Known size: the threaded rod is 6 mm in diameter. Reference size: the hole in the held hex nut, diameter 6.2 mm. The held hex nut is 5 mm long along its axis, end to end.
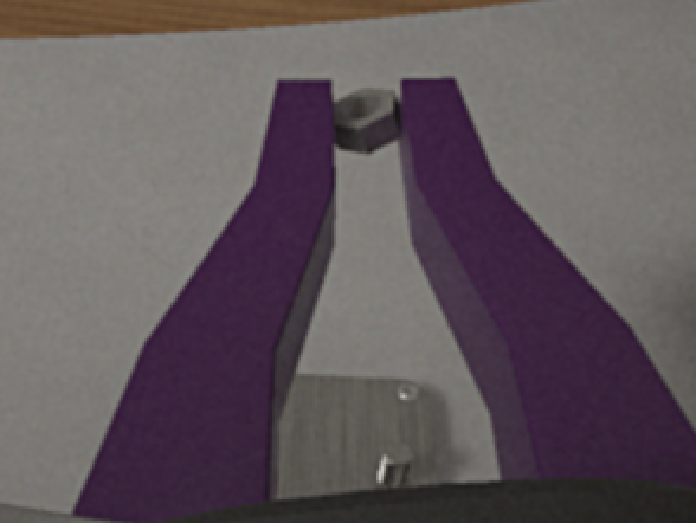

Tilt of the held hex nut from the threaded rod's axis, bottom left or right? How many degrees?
right, 21.3 degrees

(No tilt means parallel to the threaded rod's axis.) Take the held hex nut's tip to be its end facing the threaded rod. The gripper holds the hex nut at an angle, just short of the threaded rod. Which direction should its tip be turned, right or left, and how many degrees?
Left, 21.3 degrees

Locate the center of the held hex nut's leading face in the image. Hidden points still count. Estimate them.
(371, 134)

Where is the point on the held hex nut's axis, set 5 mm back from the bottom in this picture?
(361, 107)

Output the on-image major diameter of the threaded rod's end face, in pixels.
29 px

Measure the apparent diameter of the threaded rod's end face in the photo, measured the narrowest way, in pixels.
21 px

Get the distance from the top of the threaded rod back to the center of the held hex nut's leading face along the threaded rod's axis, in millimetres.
82.8 mm

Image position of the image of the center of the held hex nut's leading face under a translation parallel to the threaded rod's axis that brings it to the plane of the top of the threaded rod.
(328, 446)

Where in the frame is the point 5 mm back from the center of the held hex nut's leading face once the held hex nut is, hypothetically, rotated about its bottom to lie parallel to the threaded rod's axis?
(374, 106)
